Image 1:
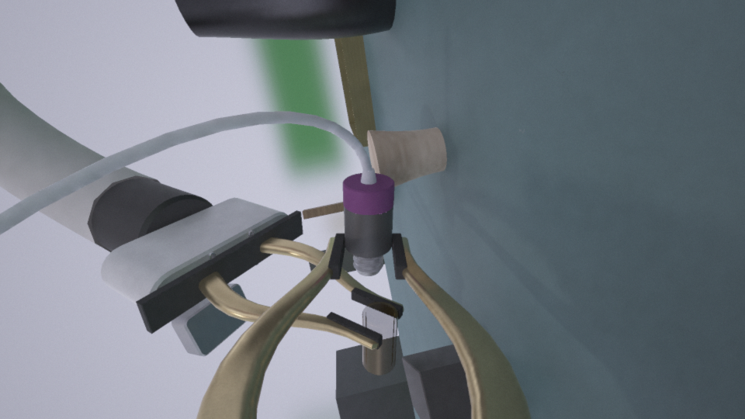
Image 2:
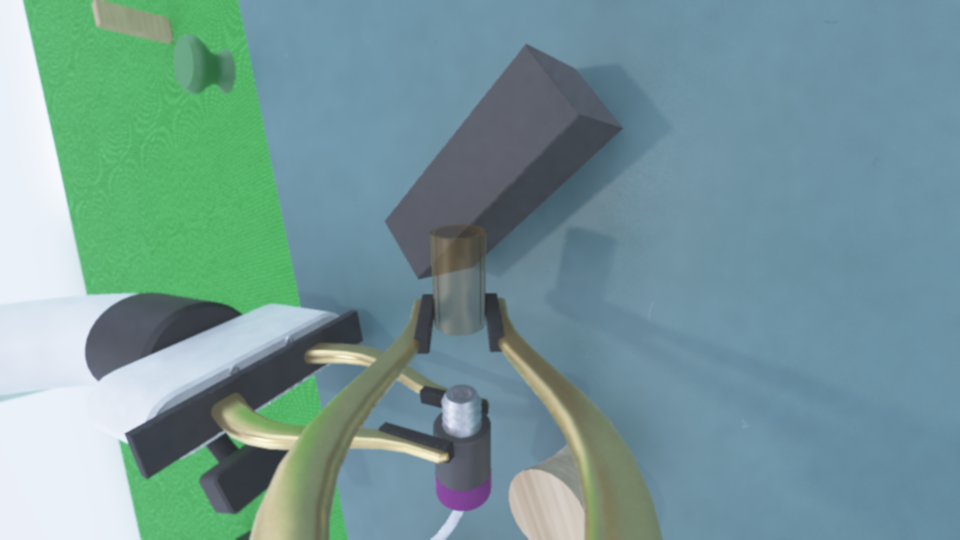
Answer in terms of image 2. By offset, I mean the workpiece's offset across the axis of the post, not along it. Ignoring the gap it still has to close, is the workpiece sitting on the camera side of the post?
No
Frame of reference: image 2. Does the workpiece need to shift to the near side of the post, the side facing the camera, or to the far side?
near
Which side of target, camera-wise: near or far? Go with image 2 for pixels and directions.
Far.
